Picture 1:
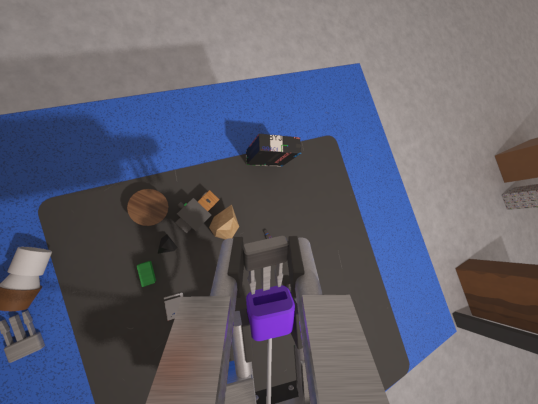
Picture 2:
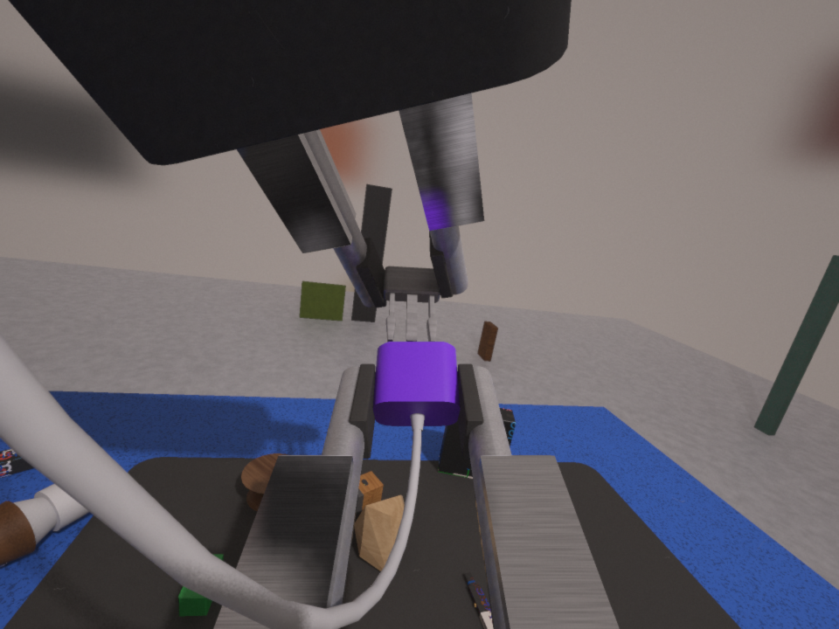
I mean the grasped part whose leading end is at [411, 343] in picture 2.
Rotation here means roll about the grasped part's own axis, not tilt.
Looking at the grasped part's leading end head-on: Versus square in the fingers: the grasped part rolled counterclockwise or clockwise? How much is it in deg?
clockwise, 18°
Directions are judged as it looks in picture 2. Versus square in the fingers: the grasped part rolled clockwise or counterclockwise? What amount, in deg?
clockwise, 18°
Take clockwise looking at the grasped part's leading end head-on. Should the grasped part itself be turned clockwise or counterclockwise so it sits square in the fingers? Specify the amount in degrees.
counterclockwise, 18°
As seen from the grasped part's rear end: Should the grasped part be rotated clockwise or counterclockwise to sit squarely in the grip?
clockwise
